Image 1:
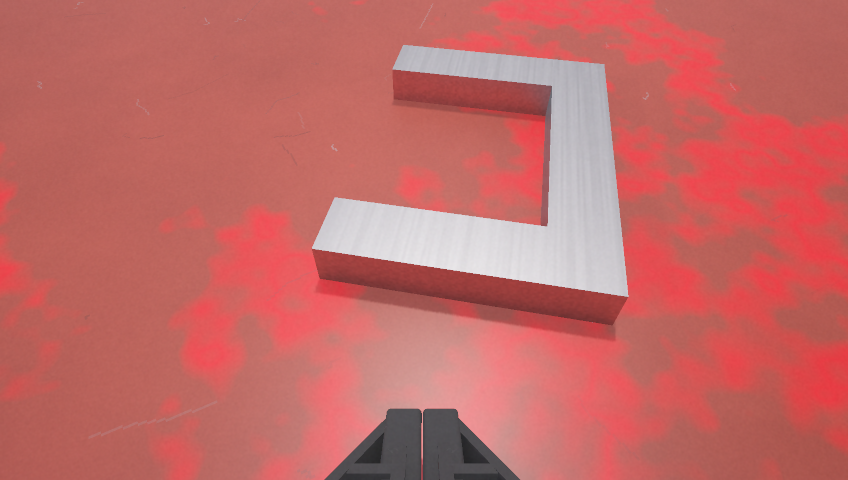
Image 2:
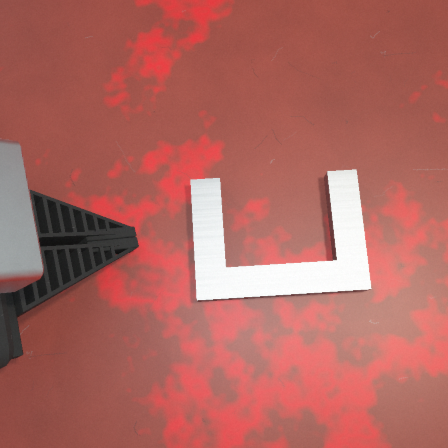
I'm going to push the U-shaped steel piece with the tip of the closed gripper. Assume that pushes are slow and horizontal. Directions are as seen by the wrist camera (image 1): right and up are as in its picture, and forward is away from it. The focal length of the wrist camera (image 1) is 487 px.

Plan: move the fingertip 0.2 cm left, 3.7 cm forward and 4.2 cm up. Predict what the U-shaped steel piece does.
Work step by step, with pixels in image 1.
The push goes from (422, 439) to (413, 221).
In image 1, it goes mostly up.
The center of mass is at (512, 157).
The push's line passes left of the center of mass.
Pushing up, left of the center of mass, turns it clockwise.
Answer: It slides, and turns clockwise by about 10° (seen from above).
